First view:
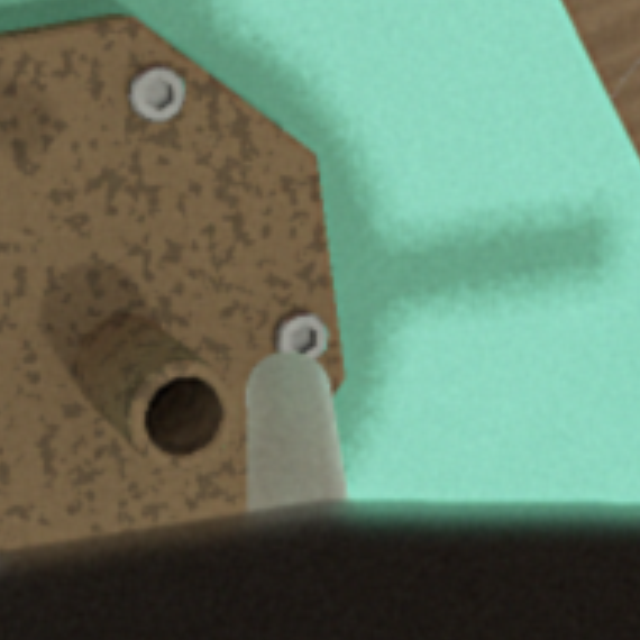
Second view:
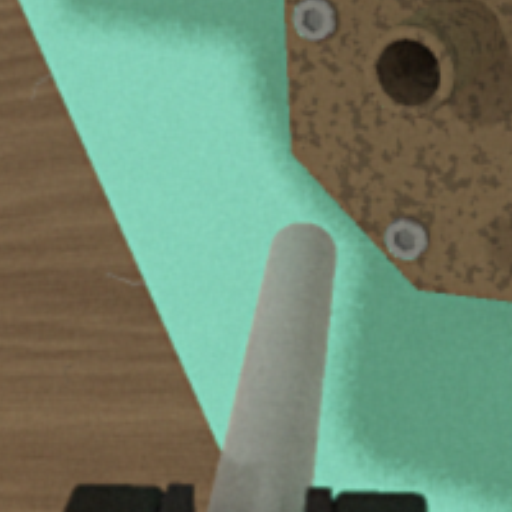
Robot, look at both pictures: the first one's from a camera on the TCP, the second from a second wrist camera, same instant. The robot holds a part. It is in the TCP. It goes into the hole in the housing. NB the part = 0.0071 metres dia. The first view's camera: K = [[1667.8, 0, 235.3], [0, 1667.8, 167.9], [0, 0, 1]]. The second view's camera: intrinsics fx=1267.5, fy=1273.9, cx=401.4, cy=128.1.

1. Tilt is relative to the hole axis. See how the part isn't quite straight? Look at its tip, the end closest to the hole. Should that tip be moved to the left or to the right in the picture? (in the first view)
Left
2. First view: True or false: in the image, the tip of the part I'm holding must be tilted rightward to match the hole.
False
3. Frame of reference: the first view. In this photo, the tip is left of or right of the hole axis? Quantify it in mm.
Left, 1 mm
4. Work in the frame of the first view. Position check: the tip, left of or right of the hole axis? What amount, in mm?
Left, 1 mm
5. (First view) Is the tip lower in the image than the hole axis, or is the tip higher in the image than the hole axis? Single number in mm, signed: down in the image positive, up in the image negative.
-12
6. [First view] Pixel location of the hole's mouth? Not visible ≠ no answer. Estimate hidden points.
(184, 417)
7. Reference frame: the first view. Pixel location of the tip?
(288, 391)
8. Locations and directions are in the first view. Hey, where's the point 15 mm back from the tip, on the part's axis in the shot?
(293, 451)
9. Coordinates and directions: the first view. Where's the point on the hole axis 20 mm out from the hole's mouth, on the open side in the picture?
(251, 475)
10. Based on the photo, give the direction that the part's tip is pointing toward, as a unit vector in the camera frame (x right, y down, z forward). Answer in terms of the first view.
[0.00, -0.17, 0.98]
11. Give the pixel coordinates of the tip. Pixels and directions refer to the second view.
(303, 253)
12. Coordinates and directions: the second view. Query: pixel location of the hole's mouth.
(407, 73)
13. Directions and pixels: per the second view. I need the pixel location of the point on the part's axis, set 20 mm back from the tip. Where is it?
(288, 340)
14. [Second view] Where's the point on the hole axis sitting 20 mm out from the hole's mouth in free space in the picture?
(347, 114)
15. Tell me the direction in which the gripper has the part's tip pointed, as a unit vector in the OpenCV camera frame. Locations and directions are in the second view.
[-0.01, -0.29, 0.96]
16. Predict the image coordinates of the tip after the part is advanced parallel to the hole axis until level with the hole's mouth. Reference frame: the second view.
(406, 162)
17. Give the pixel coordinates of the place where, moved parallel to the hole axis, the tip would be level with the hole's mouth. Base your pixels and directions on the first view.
(171, 309)
